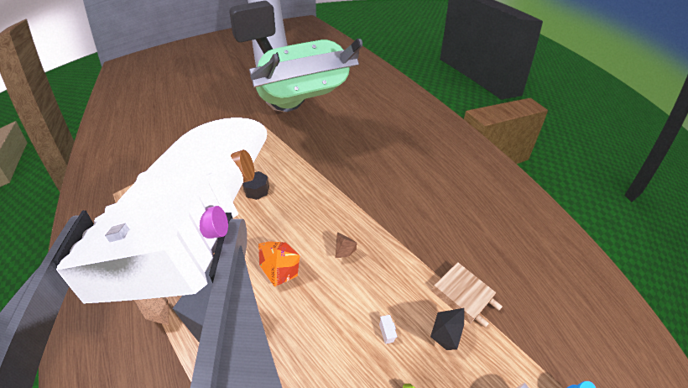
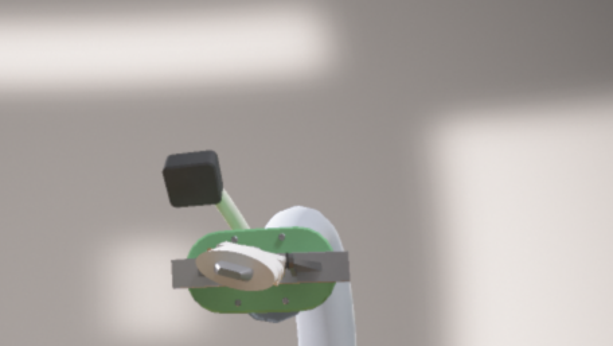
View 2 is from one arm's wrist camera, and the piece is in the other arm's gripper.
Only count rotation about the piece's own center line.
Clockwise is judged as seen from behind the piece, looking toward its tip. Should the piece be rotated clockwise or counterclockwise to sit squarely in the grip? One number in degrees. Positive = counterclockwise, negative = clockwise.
-17
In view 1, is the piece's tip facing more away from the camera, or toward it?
away
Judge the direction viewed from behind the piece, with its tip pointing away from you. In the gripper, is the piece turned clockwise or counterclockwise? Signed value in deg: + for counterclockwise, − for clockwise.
+17
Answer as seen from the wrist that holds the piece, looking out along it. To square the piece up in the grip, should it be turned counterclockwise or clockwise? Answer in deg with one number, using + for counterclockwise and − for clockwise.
-17
